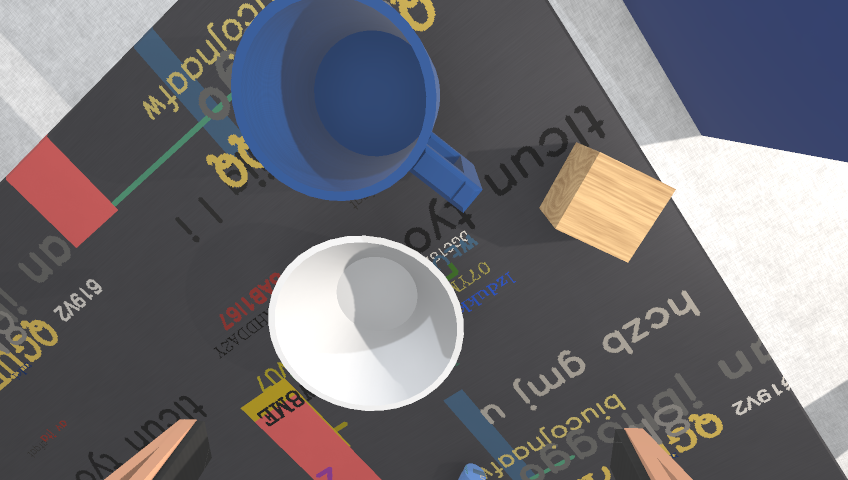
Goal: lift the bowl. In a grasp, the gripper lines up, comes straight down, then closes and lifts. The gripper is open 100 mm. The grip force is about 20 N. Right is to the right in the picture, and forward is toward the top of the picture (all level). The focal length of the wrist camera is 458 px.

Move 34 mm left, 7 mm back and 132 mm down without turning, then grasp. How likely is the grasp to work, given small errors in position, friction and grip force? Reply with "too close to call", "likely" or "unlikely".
likely
